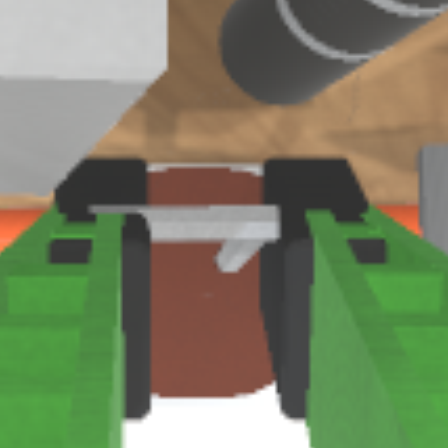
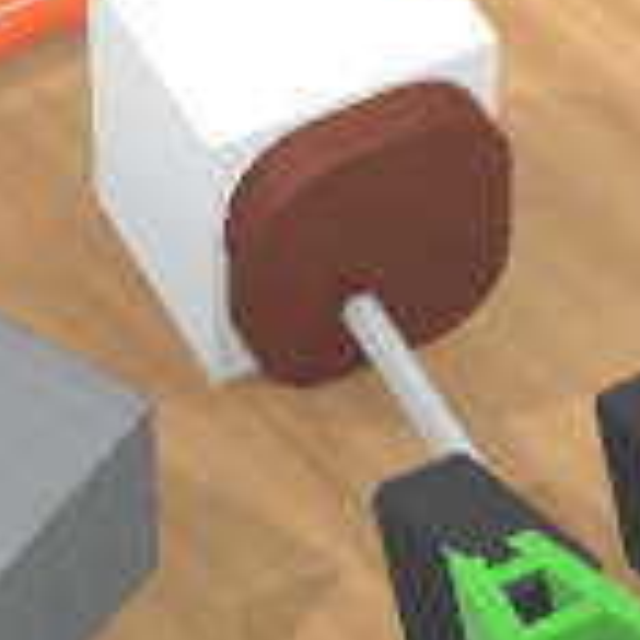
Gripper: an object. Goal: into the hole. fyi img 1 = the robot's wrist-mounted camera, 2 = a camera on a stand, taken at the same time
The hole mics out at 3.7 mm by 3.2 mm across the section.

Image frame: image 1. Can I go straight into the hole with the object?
Yes. It's lined up and straight, so slide it straight in.
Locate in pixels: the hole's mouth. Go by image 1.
(227, 260)
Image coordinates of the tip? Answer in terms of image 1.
(228, 259)
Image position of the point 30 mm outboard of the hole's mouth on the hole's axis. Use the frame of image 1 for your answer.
(245, 237)
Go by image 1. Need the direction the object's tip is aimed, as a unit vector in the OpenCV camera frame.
[-0.02, 0.16, 0.99]
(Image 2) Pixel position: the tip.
(358, 306)
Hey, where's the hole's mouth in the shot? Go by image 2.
(347, 291)
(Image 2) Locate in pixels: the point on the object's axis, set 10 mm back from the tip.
(412, 387)
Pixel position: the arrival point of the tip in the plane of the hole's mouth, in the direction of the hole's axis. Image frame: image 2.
(347, 290)
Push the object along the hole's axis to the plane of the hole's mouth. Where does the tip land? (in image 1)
(227, 260)
